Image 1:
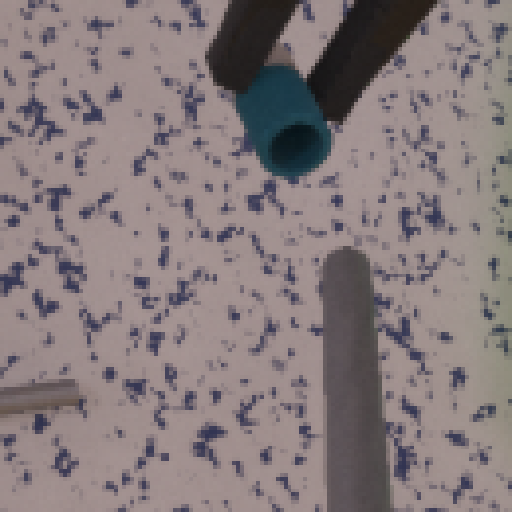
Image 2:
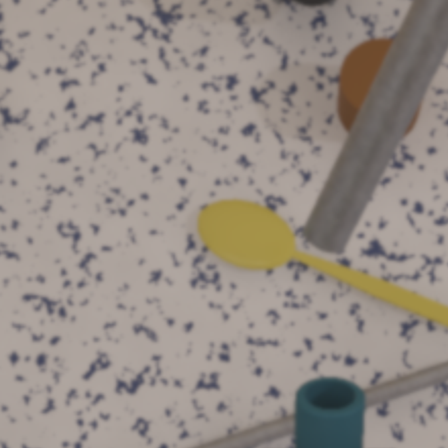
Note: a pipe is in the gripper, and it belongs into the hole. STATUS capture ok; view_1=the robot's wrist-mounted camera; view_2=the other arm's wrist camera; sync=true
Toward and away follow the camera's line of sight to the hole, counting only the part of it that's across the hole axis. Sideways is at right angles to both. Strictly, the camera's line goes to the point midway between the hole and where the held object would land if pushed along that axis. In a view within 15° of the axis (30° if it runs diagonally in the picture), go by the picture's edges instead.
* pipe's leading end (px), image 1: x=346, y=270
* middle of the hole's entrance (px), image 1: x=296, y=147
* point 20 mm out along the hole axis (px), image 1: x=333, y=222
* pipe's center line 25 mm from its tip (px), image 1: x=350, y=338
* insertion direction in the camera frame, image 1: [-0.28, -0.64, 0.71]
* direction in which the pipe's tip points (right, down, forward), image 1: [-0.02, -0.42, 0.91]
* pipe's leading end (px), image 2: x=323, y=238
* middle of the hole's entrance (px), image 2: x=330, y=394
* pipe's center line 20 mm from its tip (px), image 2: x=377, y=131
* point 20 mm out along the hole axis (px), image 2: x=333, y=289
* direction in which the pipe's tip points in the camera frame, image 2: [-0.38, 0.73, 0.57]
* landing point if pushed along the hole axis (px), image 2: x=320, y=384
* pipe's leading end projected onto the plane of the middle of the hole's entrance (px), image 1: x=295, y=165

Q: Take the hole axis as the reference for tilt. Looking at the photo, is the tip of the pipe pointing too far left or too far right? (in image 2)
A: It's pointing too far left.

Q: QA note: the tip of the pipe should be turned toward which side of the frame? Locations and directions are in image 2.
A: Right

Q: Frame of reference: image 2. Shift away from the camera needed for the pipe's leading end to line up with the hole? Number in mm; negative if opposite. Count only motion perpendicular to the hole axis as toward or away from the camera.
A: -2.9

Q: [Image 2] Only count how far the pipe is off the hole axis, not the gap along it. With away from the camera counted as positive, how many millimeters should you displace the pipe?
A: -2.9 mm

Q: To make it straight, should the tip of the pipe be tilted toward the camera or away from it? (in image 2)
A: The tip should be tilted 7° toward the camera.

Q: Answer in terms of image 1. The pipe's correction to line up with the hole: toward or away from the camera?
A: Toward

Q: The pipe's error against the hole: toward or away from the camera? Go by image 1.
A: Away
